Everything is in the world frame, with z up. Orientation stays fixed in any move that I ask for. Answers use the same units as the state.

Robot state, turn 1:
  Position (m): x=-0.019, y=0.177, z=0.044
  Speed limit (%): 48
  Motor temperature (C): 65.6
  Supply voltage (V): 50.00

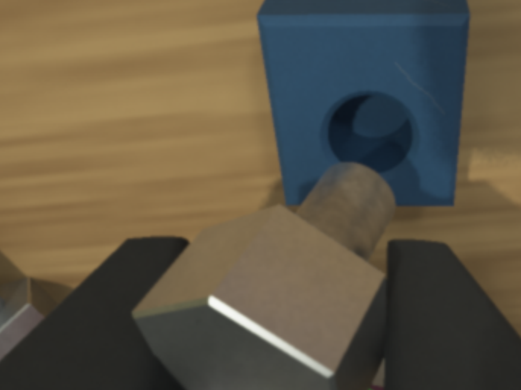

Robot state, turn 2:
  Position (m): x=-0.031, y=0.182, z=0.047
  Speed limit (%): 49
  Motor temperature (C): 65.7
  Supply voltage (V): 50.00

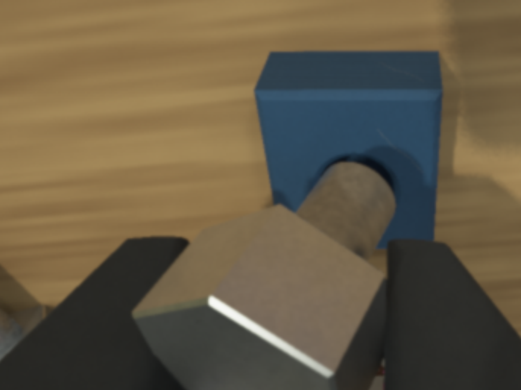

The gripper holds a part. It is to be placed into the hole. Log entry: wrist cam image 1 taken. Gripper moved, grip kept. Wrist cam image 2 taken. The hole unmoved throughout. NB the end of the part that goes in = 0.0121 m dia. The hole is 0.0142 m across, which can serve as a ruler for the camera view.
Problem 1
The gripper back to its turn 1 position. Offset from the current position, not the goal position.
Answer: x=0.012, y=-0.005, z=-0.003

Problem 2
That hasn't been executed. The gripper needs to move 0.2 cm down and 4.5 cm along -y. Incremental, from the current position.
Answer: x=0.000, y=-0.045, z=-0.002
